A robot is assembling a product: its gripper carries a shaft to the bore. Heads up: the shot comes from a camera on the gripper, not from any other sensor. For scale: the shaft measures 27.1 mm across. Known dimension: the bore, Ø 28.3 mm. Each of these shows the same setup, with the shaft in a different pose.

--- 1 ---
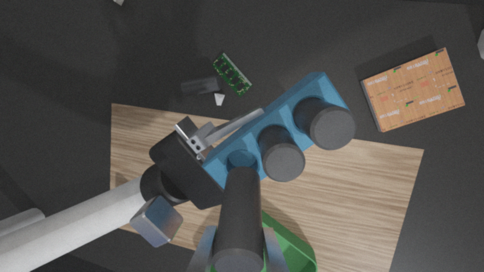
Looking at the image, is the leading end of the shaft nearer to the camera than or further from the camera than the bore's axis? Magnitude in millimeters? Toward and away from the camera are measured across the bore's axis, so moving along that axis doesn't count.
further, 3 mm
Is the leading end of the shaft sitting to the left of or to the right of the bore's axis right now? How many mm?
right, 2 mm
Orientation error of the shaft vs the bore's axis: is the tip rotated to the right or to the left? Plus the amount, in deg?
right, 1 degree

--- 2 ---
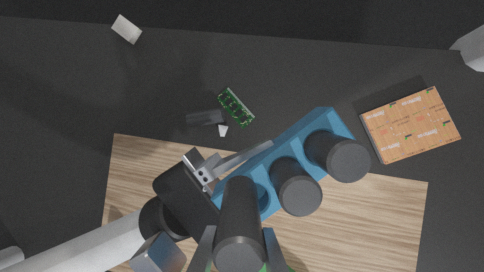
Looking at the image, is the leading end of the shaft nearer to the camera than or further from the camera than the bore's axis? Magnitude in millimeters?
nearer, 10 mm
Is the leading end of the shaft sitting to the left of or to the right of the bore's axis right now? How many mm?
left, 10 mm
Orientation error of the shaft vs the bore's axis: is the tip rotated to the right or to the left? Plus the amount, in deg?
0 degrees

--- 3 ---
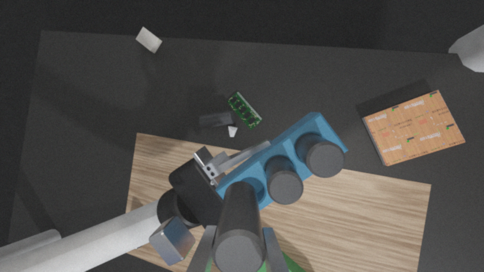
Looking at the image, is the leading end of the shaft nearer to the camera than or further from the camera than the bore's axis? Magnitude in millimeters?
nearer, 8 mm
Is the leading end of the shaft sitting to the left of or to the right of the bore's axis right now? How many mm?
left, 8 mm
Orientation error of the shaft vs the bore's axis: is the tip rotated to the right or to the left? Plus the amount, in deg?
left, 5 degrees

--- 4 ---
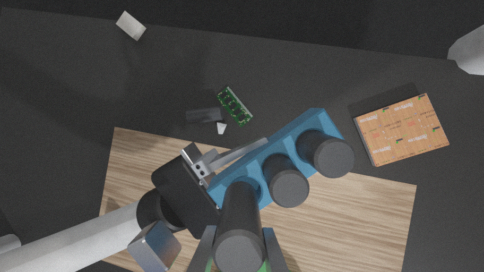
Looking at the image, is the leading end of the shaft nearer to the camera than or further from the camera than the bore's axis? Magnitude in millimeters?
nearer, 2 mm
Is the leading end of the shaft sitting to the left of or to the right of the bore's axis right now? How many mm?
left, 4 mm
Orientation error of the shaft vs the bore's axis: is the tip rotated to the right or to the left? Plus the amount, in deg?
0 degrees

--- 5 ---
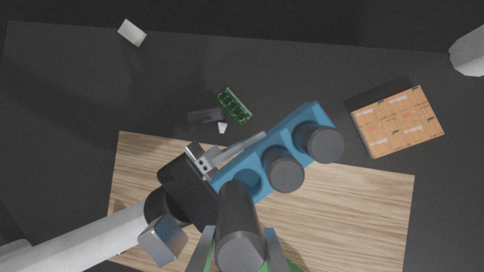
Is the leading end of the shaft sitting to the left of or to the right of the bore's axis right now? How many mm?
left, 10 mm
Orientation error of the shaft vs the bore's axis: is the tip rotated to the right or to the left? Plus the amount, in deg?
left, 6 degrees

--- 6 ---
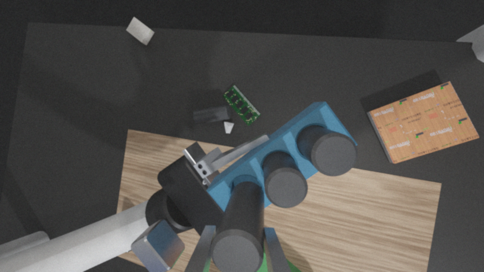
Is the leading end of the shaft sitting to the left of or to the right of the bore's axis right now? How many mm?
right, 2 mm
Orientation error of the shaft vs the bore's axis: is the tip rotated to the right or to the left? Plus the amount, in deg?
right, 2 degrees

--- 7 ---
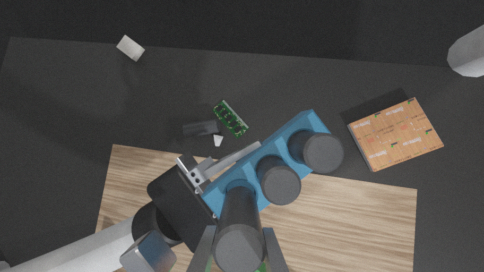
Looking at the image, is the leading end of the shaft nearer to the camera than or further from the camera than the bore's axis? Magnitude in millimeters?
further, 1 mm
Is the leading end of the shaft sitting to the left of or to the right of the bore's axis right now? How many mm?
0 mm
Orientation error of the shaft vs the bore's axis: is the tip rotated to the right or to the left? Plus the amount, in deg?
0 degrees
